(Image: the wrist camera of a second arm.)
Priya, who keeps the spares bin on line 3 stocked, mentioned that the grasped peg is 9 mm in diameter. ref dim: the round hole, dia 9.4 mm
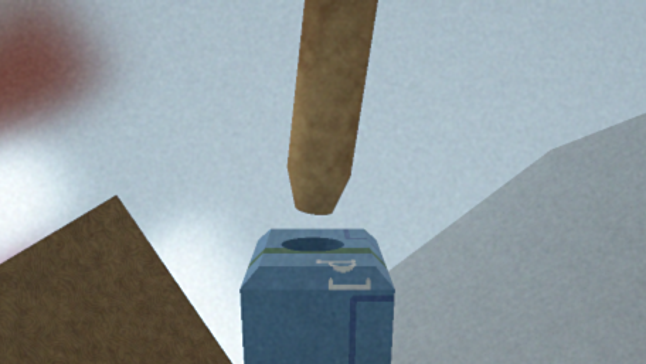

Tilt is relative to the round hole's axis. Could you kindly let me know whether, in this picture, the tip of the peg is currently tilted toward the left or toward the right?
The tip is tilted toward the left.
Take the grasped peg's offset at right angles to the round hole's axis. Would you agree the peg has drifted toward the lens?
Yes
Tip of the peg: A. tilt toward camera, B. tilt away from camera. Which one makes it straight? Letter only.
A
